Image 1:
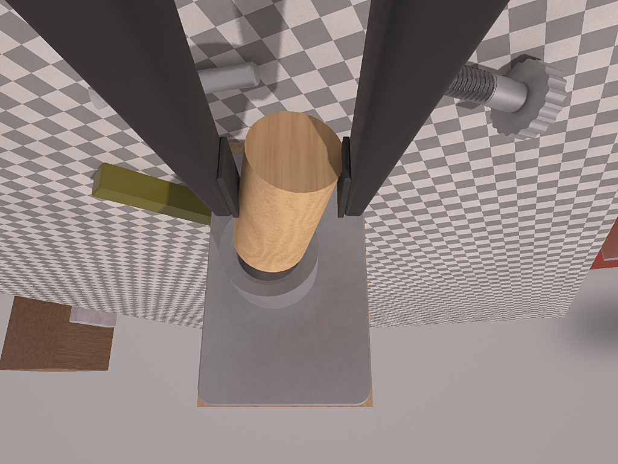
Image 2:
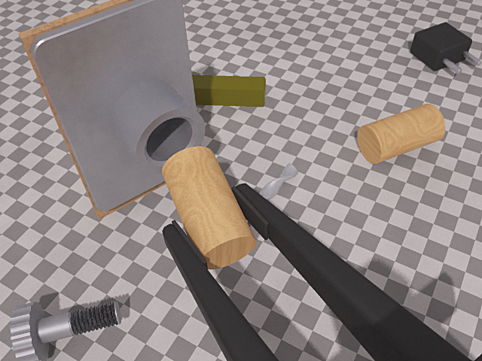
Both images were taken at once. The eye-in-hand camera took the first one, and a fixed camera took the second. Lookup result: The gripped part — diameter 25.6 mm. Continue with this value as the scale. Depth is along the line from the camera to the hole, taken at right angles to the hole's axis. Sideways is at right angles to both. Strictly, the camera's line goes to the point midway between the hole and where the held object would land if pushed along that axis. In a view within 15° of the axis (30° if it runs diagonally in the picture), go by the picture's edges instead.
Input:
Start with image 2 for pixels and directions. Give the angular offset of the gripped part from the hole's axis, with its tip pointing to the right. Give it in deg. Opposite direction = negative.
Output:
14
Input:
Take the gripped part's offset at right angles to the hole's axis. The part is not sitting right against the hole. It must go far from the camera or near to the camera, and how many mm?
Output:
Far from the camera, by 3.8 mm.
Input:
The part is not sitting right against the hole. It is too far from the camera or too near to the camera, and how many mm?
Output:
Too near to the camera, by 3.8 mm.
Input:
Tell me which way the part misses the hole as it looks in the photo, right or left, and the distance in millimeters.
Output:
Left, 1.2 millimeters
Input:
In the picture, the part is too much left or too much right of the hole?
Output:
Too much left
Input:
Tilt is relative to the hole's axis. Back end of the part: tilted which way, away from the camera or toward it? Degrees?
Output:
Away from the camera, 4°
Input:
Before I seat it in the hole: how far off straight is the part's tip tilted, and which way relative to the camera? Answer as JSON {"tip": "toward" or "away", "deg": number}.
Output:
{"tip": "toward", "deg": 4}
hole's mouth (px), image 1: (268, 247)
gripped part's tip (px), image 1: (270, 237)
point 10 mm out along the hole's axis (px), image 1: (266, 238)
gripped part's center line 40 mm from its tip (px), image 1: (290, 169)
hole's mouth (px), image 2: (171, 142)
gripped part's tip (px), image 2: (188, 164)
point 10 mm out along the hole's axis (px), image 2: (182, 154)
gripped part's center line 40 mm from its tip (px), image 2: (221, 237)
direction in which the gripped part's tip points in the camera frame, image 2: [-0.39, -0.78, 0.49]
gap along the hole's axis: 20.3 mm
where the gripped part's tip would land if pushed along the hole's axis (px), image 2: (166, 140)
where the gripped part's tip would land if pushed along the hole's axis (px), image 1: (275, 254)
